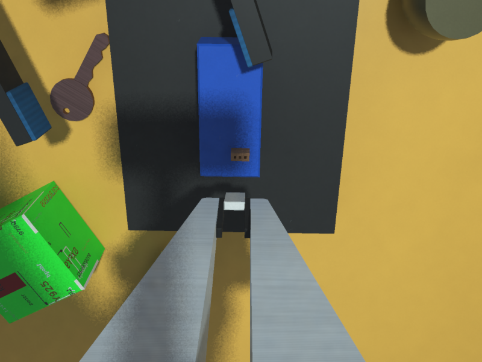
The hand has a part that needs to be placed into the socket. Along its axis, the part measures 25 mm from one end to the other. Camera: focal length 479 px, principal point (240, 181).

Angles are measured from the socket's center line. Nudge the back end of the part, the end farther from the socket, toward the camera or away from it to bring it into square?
Away from it
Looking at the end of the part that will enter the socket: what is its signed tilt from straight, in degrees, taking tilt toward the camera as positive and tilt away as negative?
-13°
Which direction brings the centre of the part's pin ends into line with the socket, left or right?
Right
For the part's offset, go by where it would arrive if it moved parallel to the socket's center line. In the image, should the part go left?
No
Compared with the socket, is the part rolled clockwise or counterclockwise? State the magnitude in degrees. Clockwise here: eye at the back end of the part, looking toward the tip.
0°
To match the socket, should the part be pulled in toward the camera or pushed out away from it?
Pulled in
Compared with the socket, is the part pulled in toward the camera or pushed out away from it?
Pushed out
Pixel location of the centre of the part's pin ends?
(236, 192)
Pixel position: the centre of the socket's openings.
(240, 157)
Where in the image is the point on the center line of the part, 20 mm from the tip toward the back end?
(234, 203)
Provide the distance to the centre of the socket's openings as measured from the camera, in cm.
23.7 cm
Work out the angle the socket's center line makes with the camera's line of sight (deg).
22°
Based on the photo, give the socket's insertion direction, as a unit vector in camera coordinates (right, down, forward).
[0.01, -0.42, 0.91]
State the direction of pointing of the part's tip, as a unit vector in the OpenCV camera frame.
[0.02, -0.20, 0.98]
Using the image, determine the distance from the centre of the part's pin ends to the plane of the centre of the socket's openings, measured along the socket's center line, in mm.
19.9 mm
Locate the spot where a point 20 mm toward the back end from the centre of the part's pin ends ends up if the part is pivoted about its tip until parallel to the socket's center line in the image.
(235, 213)
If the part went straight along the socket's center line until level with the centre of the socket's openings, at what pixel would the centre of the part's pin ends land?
(237, 175)
